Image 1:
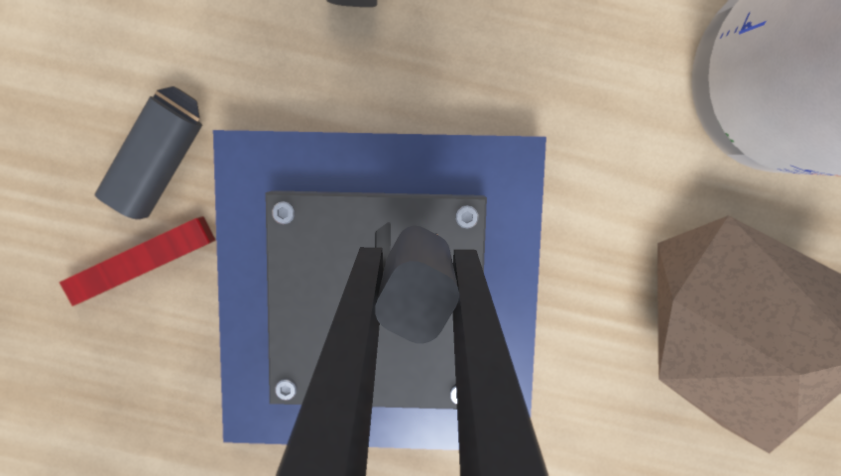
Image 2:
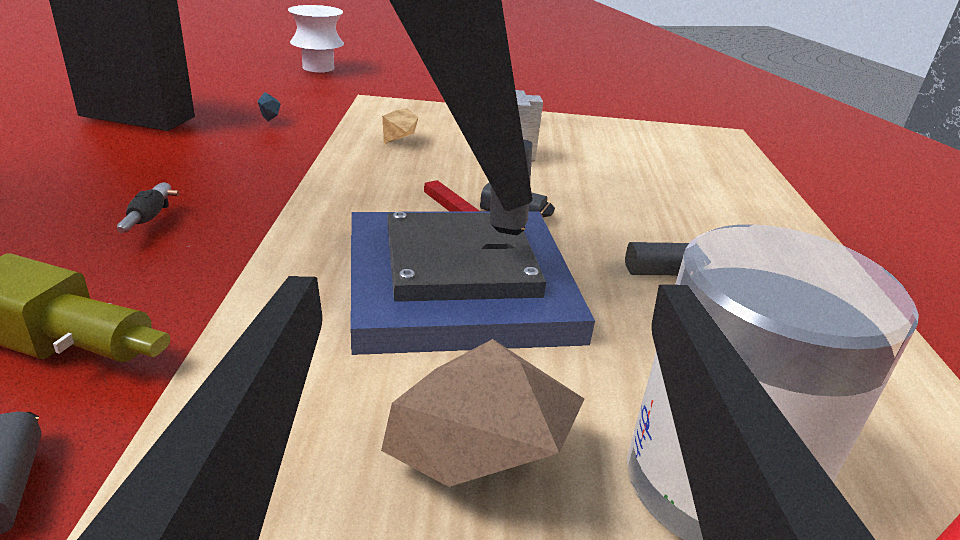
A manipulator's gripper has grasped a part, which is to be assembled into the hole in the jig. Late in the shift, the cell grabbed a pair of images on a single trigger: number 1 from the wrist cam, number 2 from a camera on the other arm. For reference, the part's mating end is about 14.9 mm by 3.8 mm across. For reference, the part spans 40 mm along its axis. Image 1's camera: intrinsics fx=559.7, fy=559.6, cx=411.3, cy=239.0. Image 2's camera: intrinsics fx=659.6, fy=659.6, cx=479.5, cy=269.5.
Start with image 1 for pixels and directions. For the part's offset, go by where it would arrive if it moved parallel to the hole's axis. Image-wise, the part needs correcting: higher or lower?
Lower
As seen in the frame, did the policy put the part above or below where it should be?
Above
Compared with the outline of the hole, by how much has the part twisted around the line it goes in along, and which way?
Clockwise, 27.2°.
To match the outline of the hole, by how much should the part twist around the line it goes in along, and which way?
Anticlockwise, 27.2°.
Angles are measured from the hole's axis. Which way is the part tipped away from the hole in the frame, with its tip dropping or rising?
rising
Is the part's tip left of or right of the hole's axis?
right
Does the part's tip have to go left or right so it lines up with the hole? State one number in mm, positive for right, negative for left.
-10.2
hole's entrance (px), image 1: [382, 249]
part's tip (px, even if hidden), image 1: [418, 252]
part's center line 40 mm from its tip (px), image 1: [416, 302]
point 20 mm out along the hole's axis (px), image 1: [376, 262]
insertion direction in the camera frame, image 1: [0.02, -0.15, 0.99]
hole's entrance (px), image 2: [497, 246]
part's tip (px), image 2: [508, 232]
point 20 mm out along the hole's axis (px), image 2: [502, 206]
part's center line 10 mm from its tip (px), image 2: [509, 212]
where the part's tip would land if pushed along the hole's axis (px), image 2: [505, 258]
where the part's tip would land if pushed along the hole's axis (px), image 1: [418, 244]
